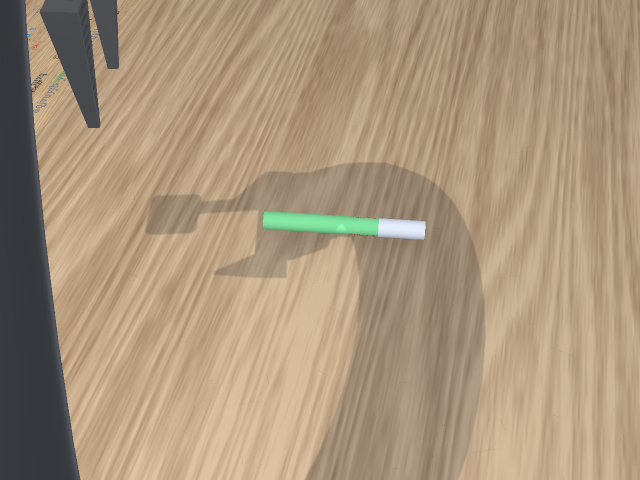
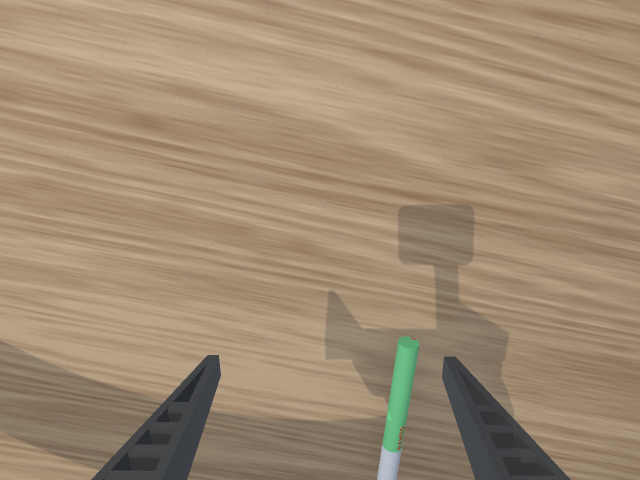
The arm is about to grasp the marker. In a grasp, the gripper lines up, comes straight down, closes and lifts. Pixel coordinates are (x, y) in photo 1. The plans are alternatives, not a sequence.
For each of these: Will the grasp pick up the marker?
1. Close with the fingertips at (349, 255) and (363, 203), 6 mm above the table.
Yes
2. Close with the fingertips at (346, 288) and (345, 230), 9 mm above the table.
No
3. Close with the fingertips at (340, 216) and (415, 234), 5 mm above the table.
No
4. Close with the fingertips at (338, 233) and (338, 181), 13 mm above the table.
No
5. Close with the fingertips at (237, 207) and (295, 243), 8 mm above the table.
No
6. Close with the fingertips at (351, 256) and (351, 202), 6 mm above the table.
Yes
